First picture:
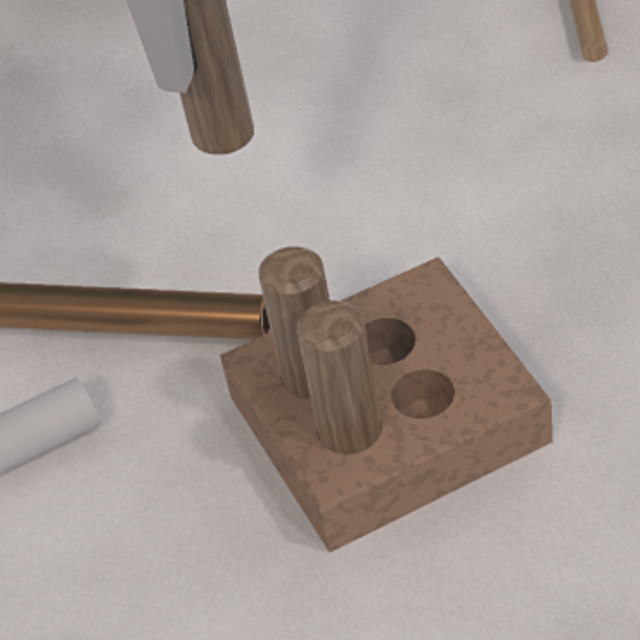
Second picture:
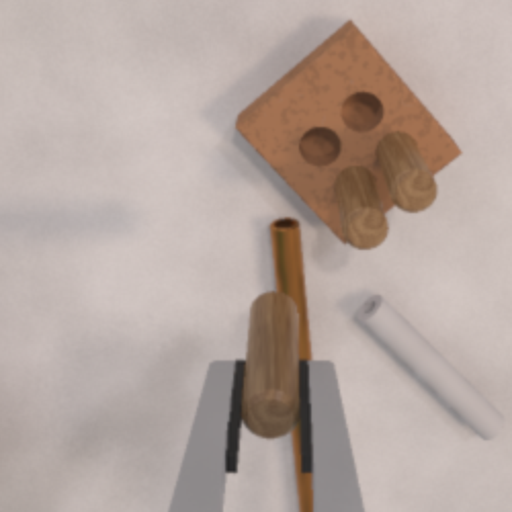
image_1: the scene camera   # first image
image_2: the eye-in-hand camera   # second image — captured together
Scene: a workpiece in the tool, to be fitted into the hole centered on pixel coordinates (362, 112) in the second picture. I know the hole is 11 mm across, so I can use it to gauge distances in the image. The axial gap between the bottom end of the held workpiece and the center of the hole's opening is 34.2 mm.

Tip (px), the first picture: (224, 137)
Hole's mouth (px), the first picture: (422, 393)
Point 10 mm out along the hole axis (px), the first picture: (417, 356)
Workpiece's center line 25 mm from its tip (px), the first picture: (195, 19)
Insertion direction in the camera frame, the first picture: [0.03, 0.63, 0.78]
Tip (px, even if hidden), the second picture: (273, 309)
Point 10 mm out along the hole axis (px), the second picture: (366, 123)
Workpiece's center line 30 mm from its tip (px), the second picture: (271, 396)
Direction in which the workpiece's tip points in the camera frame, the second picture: [0.00, -0.28, 0.96]
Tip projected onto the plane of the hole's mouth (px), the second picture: (275, 241)
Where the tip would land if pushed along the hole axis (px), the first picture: (256, 276)
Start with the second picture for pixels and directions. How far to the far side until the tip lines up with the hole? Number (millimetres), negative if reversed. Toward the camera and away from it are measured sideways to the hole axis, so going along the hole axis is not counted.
-33
